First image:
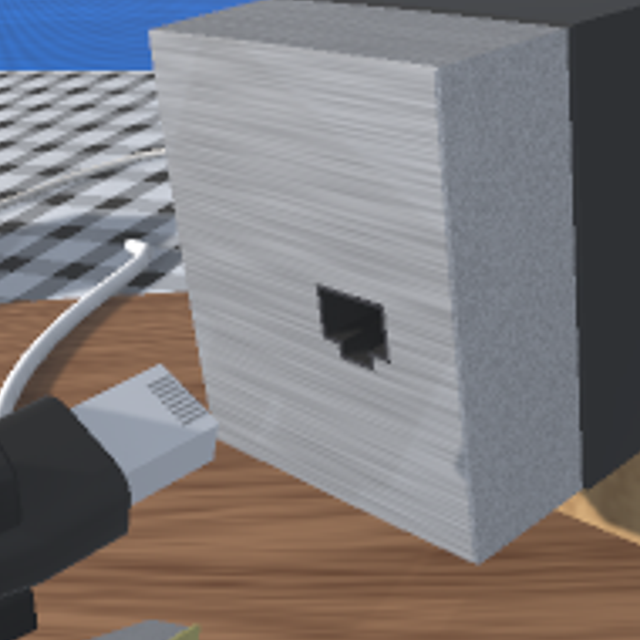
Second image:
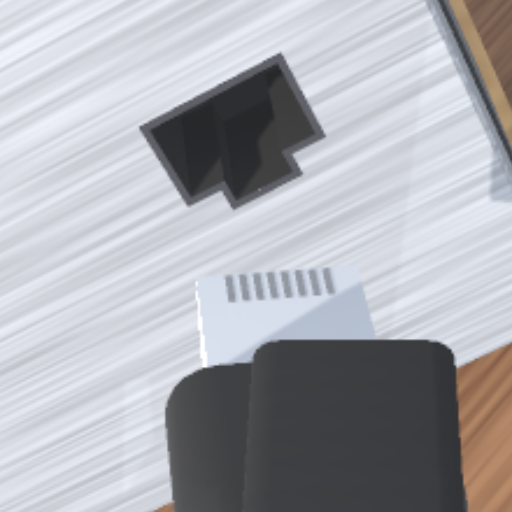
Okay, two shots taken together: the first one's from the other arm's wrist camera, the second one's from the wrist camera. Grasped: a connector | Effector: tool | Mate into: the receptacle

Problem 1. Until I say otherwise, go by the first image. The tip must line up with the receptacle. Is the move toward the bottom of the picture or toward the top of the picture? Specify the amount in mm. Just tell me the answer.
up, 0.6 mm
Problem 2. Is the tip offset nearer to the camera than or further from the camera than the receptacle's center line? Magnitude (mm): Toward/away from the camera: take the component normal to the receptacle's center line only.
nearer, 0.9 mm
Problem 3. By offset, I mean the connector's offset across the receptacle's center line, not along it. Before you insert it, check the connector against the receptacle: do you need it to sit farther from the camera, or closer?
Farther
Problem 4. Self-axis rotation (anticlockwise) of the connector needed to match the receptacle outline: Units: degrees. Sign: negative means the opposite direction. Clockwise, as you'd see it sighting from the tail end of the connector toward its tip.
25
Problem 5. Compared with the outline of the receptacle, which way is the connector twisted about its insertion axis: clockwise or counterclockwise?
It's twisted clockwise.
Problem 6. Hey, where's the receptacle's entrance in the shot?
[352, 322]
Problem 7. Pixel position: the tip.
[188, 410]
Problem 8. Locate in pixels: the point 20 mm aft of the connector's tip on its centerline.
[53, 481]
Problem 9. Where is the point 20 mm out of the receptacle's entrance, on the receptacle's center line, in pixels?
[238, 380]
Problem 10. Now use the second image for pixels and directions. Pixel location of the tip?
[277, 308]
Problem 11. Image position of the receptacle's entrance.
[233, 131]
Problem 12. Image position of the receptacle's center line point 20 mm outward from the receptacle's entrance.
[253, 252]
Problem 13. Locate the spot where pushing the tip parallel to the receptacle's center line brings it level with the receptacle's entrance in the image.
[244, 125]
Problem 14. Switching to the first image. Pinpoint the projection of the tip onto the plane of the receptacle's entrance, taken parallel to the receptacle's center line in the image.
[357, 324]
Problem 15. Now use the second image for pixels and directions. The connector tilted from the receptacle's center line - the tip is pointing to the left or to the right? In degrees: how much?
0°
